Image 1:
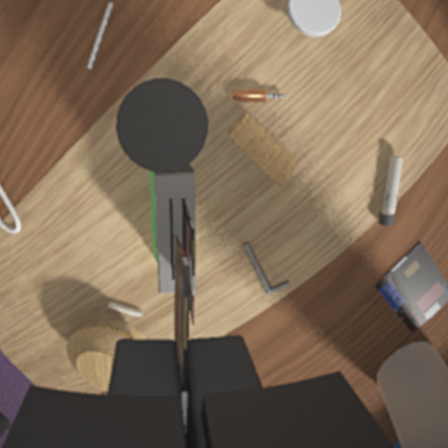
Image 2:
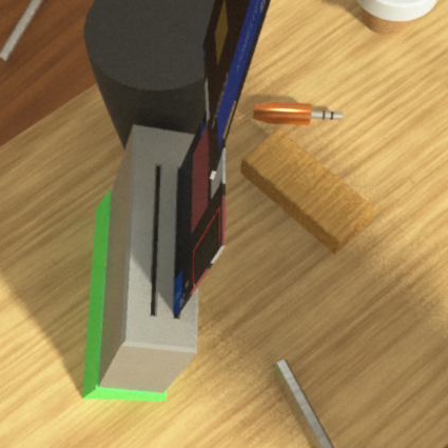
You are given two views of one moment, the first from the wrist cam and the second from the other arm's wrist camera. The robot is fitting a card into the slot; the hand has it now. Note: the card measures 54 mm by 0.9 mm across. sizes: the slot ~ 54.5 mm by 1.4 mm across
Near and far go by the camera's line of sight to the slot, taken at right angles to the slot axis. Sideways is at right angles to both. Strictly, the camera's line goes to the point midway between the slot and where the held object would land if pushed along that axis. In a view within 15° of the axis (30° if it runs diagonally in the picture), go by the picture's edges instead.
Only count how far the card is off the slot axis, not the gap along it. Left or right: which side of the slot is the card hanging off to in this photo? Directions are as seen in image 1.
left
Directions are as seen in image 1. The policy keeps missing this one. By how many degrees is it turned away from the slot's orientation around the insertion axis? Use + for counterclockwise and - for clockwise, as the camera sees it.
-2°
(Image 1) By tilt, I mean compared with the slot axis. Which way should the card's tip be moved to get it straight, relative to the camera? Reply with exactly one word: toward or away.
toward
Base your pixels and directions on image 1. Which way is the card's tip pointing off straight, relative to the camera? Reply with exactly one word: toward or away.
away
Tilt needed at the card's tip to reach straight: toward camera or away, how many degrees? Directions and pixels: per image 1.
Toward, 18°
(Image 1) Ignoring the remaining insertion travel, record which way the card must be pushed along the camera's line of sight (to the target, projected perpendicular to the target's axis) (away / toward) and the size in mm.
Away, 2 mm
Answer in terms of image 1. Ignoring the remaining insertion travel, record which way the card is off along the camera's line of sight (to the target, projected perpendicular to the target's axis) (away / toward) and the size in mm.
Toward, 2 mm
